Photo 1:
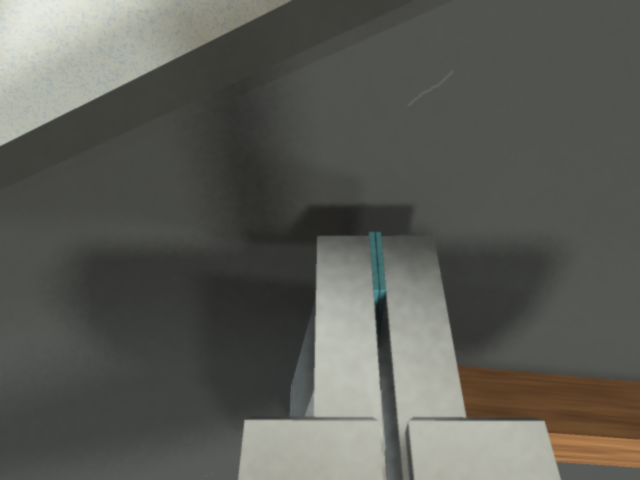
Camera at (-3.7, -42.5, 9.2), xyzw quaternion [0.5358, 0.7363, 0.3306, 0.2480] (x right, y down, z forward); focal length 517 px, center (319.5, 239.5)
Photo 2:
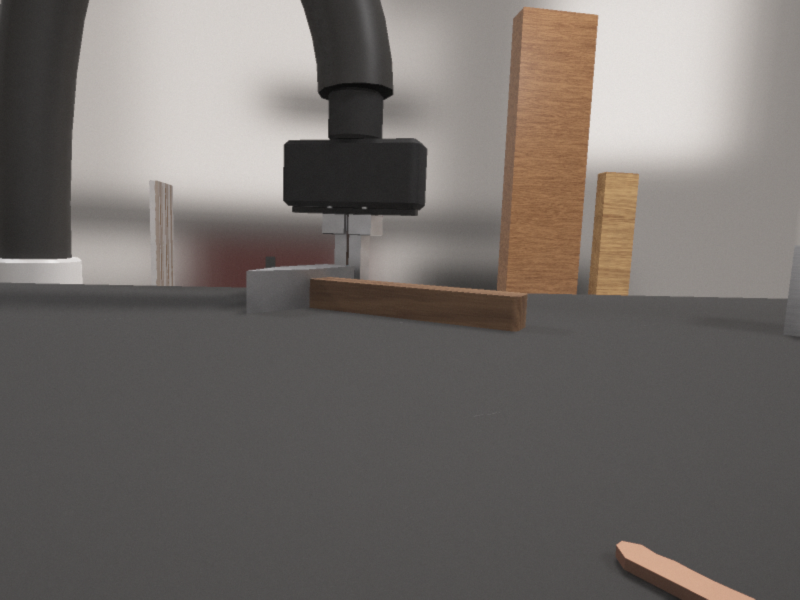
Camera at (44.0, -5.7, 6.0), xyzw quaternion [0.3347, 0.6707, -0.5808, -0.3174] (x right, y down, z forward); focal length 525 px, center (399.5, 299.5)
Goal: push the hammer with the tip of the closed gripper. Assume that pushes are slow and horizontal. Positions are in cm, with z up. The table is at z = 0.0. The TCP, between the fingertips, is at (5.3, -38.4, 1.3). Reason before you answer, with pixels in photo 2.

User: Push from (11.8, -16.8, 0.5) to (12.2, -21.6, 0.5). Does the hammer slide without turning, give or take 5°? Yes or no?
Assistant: Center of mass: (315, 286)
Path: (545, 327) to (475, 319)
Looking along the push, its line passes 0.4 cm left of the center of mass.
That leaves almost no lever to turn it.
Answer: Yes
